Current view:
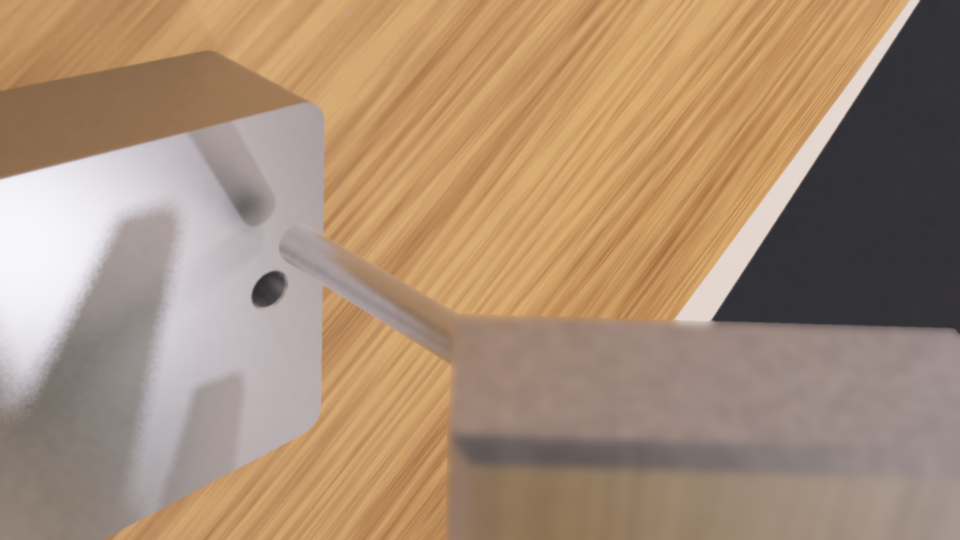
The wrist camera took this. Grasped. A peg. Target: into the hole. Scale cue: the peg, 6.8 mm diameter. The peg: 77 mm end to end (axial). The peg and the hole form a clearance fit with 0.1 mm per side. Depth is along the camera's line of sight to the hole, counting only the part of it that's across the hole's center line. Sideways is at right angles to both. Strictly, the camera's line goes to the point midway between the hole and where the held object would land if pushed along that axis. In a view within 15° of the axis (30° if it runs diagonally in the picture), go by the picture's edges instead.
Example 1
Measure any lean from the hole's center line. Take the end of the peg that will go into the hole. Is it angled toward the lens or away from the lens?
Away from the lens
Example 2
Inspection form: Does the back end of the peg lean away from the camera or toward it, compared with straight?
The back end leans 2° toward the camera.
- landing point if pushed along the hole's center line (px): (270, 225)
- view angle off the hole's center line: 47°
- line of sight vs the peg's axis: 44°
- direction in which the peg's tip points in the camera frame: [-0.71, -0.38, 0.59]
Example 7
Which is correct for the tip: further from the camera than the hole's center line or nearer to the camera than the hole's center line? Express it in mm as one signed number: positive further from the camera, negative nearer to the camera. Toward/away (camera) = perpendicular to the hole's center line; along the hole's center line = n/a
-9.2
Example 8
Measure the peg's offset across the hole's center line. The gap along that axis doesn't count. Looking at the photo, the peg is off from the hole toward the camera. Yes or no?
Yes
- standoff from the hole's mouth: 7.2 mm
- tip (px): (296, 243)
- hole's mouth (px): (269, 290)
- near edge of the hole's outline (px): (257, 282)
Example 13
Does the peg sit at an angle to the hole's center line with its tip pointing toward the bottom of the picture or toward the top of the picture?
down
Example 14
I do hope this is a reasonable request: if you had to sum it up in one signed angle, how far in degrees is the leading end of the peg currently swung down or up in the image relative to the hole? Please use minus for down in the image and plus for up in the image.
-2°
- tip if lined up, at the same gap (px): (294, 308)
